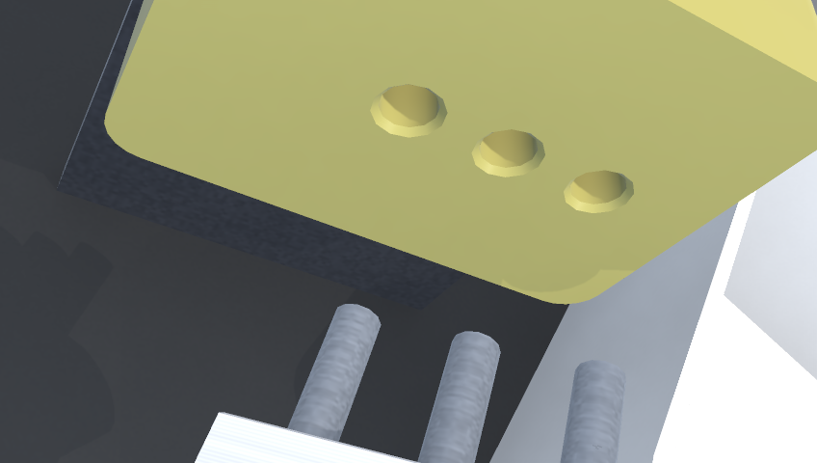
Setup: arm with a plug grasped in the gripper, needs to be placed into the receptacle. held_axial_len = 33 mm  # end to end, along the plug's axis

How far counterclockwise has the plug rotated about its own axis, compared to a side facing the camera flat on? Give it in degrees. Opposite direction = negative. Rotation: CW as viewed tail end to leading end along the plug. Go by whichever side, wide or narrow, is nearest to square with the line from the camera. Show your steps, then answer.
Across its leading end, its midline runs from (337,314) to (623,380)
Square to the camera, that would run from (337,308) to (620,386)
So it's rolled about 4° counterclockwise
=> 4

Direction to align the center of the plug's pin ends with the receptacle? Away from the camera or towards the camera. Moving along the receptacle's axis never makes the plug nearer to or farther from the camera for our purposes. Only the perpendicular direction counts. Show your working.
Leading end at (476,346), receptacle at (508,154)
Gap along the axis ≈ 19.5 mm
Pushed straight in, it lands at (475,188)
Its miss has a component of 33.3 px away from the camera
Scale that way ≈ 5.92 px/mm
Offset = 33.3 / 5.92 = 5.6 mm
=> Towards

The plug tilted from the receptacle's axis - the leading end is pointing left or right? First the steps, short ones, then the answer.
Leading end at (476,346)
10 mm back along its center line: (453,435)
If it were straight, that would be at (476,446)
The difference has a component of 23.0 px left
At about 11.18 px/mm, that's 23.0 / 11.18 = 2.1 mm
Its tail end leans asin(2.1 / 10) = 12° that way, so its leading end points right
=> Right

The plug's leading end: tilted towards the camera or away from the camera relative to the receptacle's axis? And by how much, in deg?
9° away

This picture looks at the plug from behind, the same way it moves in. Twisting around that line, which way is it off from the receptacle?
Counterclockwise.

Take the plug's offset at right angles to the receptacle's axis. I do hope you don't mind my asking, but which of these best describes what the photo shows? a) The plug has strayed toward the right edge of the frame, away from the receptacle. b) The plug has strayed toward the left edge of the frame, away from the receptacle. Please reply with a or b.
b

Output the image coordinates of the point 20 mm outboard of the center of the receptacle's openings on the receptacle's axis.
(514,322)

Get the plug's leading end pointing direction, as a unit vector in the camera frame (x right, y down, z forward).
[0.26, -0.69, 0.68]
